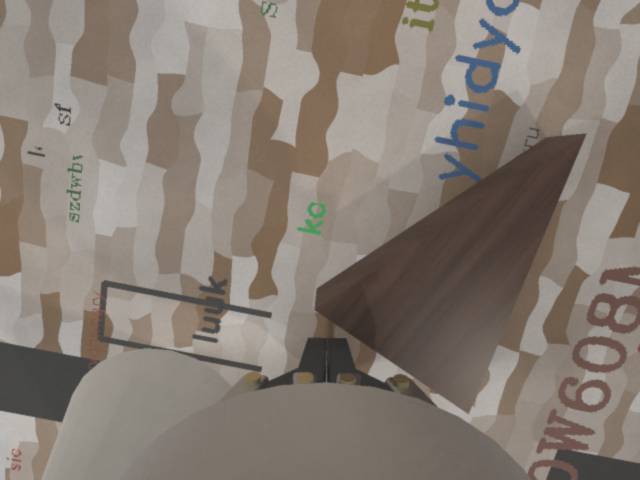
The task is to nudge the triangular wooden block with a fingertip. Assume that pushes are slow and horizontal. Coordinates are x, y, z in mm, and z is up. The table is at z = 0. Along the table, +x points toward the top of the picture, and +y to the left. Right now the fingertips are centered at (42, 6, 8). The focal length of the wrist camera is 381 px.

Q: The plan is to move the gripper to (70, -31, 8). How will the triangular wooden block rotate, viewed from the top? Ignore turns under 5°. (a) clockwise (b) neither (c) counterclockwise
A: b

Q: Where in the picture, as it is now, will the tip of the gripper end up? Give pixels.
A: (431, 290)
